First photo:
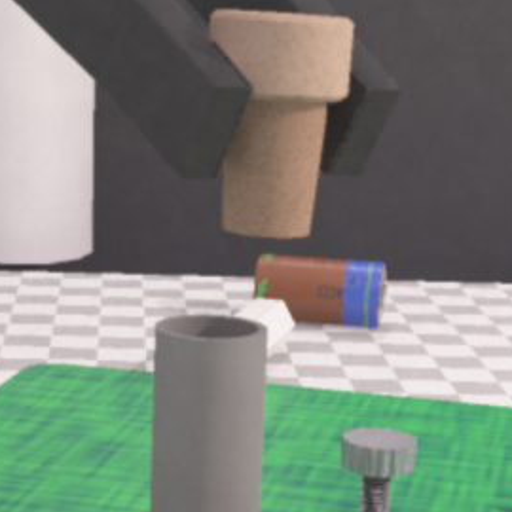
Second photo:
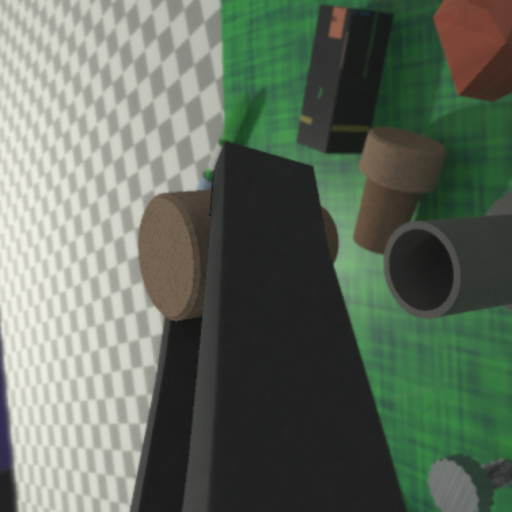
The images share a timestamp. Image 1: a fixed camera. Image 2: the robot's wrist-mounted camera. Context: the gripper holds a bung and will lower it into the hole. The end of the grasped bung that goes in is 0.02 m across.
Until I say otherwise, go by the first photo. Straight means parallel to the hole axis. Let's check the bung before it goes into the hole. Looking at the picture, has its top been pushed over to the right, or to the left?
Right
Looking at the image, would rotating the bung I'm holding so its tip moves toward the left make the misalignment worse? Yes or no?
Yes
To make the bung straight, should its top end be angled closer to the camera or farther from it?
It should be angled closer to the camera.
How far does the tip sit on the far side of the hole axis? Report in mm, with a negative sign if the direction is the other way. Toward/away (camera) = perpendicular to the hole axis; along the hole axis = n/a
-11.0
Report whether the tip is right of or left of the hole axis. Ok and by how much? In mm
right, 10.4 mm
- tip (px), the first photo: [265, 230]
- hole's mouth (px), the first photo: [211, 327]
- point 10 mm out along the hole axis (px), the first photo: [213, 280]
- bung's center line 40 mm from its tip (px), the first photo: [281, 27]
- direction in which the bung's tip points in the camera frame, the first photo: [-0.06, 0.96, 0.27]
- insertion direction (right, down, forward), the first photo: [-0.03, 0.96, 0.29]
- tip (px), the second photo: [314, 238]
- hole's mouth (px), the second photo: [419, 269]
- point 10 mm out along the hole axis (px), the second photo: [391, 273]
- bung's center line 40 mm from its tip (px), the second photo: [173, 255]
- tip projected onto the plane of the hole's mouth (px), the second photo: [381, 232]
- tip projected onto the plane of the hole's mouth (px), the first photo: [260, 341]
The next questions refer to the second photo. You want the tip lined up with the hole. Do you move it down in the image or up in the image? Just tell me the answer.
down
